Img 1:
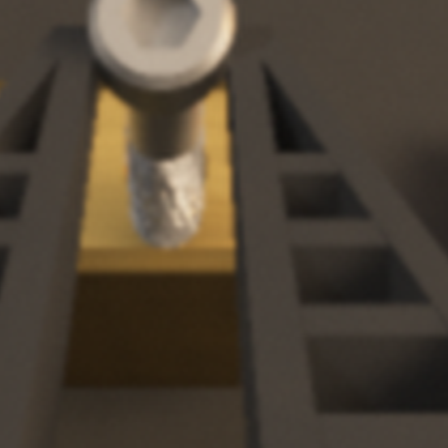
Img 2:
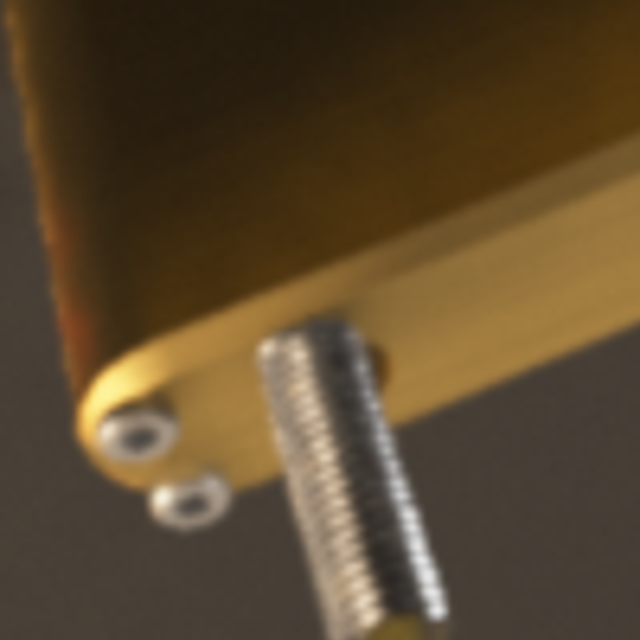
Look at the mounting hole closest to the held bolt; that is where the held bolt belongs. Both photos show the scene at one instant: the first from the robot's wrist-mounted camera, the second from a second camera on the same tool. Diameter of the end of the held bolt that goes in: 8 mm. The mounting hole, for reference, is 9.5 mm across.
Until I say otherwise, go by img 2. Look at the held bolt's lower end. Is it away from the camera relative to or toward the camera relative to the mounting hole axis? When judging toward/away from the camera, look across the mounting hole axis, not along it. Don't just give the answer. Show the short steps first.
Img 2: tip at (309, 349), mounting hole at (332, 381)
Img 1: tip at (166, 211), mounting hole at (166, 165)
Let g be the gap along the axis, d the offset away from img 2's camera, and s the offset to the right in img 2
s ≈ -1.0 mm
In img 2 it looks -2.7 mm out along the axis: 0.81 g + 0.59 d = -2.7
In img 1 it looks -4.6 mm out along the axis: 0.34 g + 0.92 d + 0.2 s = -4.6
Solving: g = 0.2 mm, d = -4.9 mm
Answer: Toward

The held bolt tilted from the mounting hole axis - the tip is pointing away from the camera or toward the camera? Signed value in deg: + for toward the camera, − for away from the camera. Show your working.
If it were straight, the held bolt would be seen about 53° from end-on
It's seen about 53° from end-on
Its back end leans 53 - 53 = 0°
Answer: 0
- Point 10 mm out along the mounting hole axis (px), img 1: (165, 131)
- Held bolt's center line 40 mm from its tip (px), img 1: (162, 56)
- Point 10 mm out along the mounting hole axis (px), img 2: (363, 490)
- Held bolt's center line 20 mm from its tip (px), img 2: (375, 580)
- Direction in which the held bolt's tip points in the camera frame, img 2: [-0.28, -0.66, 0.70]
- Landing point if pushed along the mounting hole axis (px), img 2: (309, 348)
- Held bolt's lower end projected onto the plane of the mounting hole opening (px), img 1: (166, 212)
